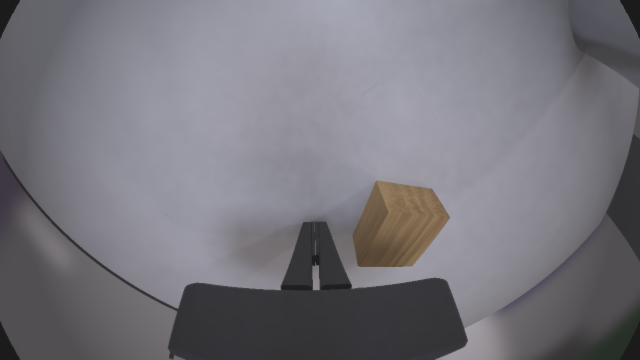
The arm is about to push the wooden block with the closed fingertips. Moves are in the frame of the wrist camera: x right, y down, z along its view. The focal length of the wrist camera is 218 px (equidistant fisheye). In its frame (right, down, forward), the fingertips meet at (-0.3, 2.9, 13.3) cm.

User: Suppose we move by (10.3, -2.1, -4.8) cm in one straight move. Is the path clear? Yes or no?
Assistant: No

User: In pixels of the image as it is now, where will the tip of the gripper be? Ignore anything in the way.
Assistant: (508, 194)
